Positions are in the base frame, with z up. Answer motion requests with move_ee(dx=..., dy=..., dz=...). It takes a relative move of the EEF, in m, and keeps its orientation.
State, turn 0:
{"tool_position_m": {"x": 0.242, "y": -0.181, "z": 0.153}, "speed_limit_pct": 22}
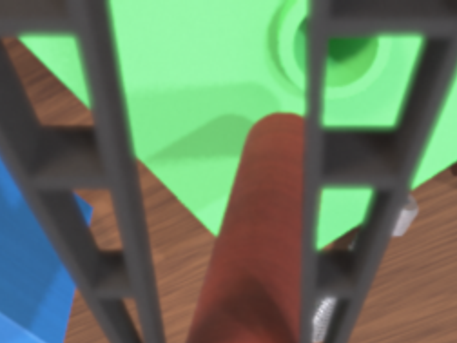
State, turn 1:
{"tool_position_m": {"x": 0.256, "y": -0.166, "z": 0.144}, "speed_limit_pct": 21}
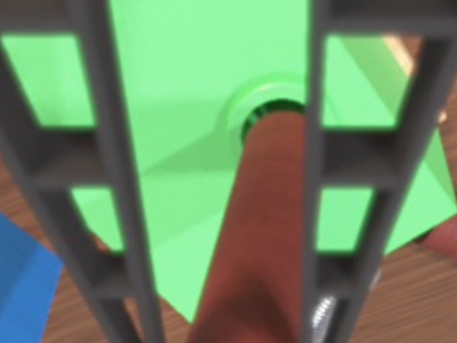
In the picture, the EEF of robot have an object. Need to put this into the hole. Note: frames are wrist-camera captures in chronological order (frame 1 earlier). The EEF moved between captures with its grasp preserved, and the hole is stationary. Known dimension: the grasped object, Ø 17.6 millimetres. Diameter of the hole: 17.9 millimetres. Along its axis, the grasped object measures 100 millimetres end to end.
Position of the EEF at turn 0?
{"x": 0.242, "y": -0.181, "z": 0.153}

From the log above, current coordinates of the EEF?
{"x": 0.256, "y": -0.166, "z": 0.144}

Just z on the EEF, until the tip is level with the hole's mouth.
move_ee(dx=0.000, dy=0.000, dz=-0.005)
